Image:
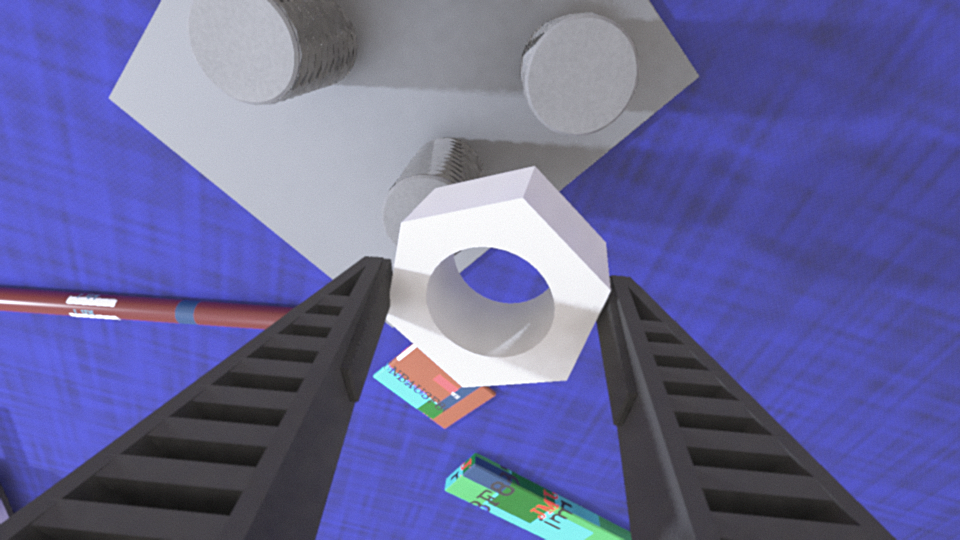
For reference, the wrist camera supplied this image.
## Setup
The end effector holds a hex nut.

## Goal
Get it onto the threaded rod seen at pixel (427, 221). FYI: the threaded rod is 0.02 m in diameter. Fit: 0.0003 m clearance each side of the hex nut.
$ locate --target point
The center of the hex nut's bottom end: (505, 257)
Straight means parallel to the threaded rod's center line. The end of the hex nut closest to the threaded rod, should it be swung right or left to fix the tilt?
It should be swung left.

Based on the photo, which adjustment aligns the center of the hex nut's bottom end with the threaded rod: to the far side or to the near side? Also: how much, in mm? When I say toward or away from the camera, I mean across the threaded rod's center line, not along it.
0.3 mm to the near side
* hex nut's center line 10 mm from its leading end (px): (496, 283)
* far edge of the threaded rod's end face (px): (421, 259)
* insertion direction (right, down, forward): [0.06, -0.49, 0.87]
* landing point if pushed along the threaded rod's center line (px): (506, 240)
